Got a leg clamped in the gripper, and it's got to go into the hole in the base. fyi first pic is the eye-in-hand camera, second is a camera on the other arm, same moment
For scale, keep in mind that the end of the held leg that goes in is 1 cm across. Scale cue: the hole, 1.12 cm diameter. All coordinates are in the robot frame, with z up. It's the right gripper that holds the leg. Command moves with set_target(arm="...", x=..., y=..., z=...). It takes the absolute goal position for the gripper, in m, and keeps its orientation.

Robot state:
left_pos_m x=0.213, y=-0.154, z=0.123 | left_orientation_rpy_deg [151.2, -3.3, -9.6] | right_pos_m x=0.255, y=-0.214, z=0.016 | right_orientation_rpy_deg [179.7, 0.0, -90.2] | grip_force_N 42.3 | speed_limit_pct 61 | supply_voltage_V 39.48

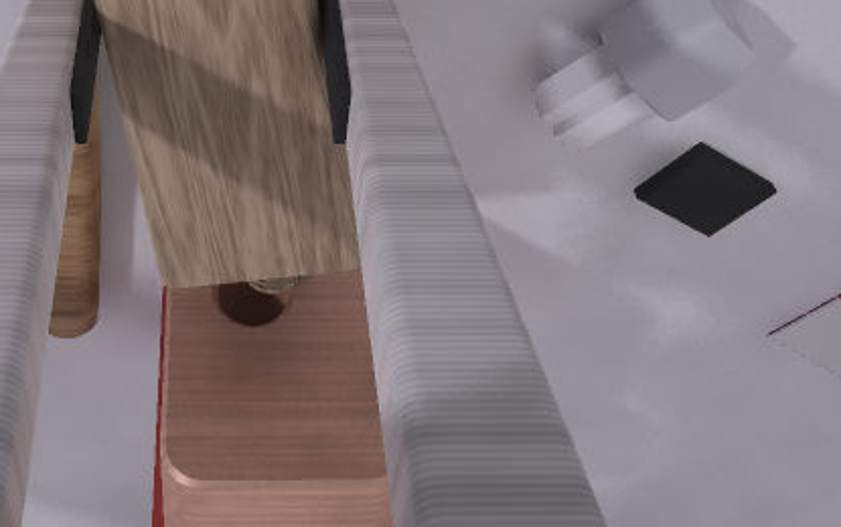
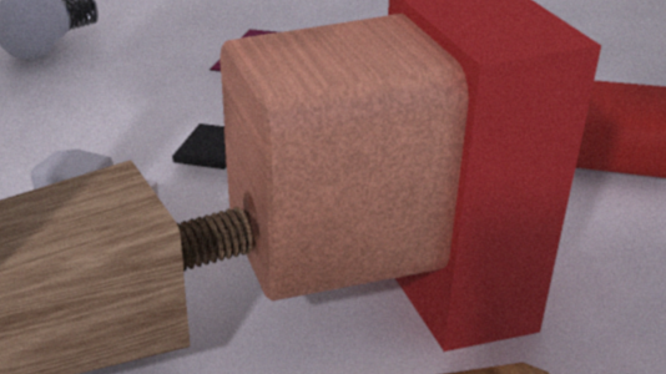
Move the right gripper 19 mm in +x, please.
set_target(arm="right", x=0.274, y=-0.214, z=0.016)
